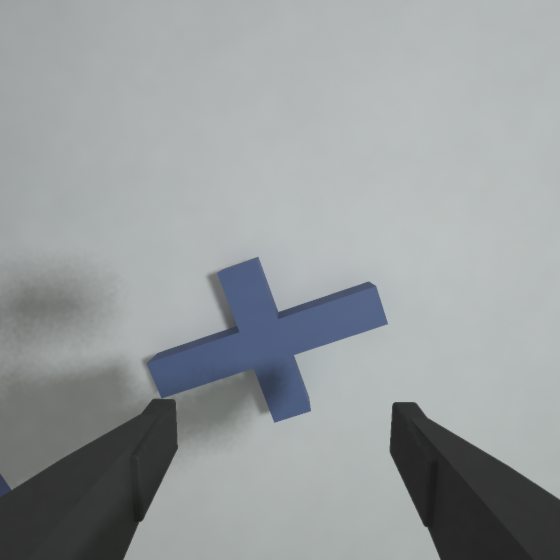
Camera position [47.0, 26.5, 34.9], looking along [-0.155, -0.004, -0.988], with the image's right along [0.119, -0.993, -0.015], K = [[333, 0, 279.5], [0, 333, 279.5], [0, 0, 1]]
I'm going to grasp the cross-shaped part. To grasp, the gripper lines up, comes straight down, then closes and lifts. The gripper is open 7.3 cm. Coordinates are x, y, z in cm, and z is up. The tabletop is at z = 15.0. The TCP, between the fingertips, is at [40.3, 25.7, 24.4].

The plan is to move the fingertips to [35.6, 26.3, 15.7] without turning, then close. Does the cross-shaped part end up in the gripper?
Yes.
